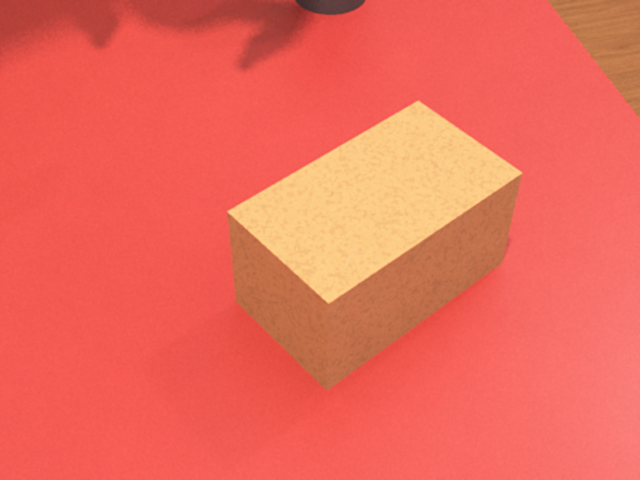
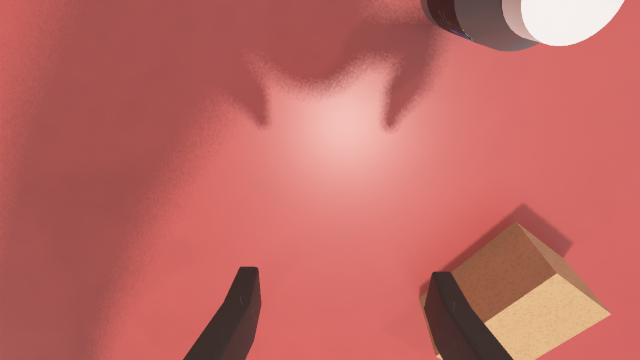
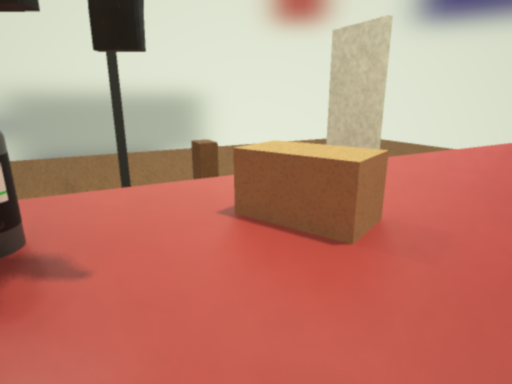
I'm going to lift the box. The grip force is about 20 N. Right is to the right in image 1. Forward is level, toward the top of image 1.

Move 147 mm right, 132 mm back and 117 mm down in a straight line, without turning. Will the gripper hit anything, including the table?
Yes
